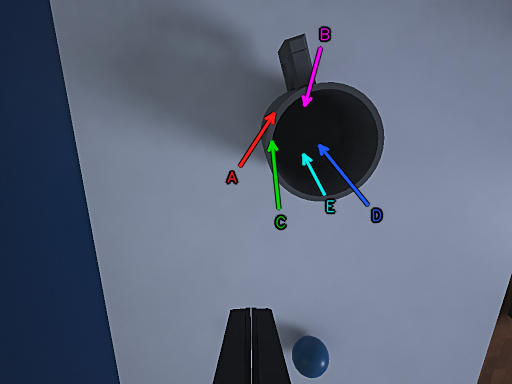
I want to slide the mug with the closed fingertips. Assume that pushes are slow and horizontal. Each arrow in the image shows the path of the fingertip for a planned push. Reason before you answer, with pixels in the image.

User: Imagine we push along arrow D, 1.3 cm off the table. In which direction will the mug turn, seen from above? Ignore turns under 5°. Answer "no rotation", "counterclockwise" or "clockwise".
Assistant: Center of mass: [307, 128]
Path: [367, 204] to [319, 145]
Looking along the push, its line passes 0.1 cm right of the center of mass.
That leaves almost no lever to turn it.
Answer: no rotation
